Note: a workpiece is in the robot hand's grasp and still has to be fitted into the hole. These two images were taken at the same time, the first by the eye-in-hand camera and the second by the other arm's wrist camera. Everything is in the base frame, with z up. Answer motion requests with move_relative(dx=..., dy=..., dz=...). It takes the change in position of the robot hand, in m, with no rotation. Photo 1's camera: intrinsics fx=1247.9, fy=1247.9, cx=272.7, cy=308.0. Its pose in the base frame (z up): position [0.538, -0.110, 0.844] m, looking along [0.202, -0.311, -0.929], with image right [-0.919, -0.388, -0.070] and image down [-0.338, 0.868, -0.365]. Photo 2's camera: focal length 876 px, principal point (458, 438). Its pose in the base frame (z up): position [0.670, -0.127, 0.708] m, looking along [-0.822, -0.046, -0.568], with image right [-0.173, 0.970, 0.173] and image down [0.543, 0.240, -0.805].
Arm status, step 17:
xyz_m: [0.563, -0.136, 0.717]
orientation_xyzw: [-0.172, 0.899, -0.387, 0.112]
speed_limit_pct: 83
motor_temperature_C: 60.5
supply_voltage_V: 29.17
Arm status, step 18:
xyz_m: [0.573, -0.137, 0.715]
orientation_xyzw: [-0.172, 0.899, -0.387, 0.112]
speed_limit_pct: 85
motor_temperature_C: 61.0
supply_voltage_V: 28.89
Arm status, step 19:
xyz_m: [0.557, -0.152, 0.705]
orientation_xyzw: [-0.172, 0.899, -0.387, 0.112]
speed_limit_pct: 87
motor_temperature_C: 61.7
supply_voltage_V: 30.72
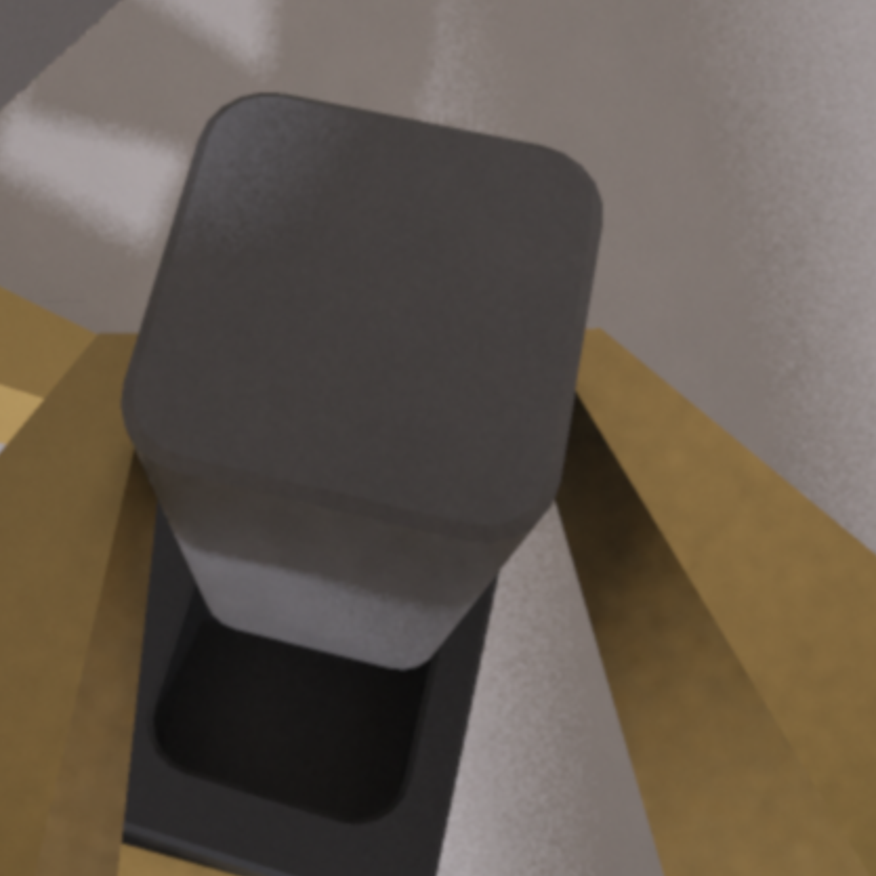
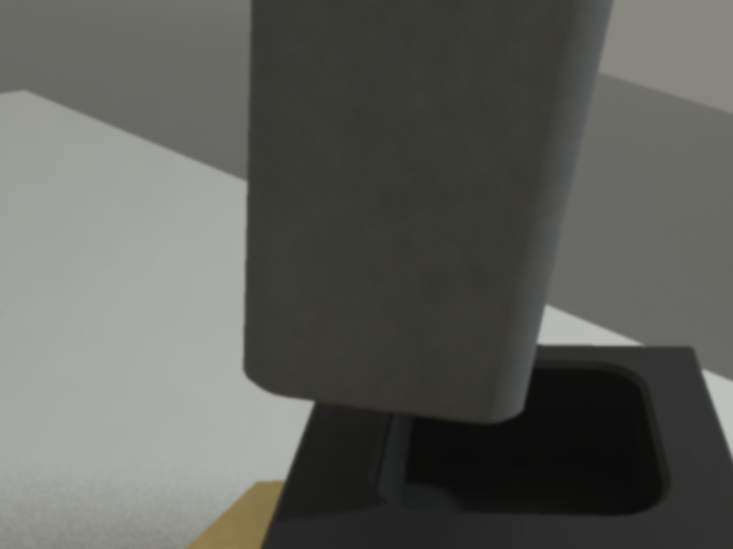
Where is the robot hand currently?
[0.557, -0.152, 0.705]
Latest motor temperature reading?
61.7 C
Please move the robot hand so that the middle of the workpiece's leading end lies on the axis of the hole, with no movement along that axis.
move_relative(dx=-0.001, dy=0.019, dz=0.004)
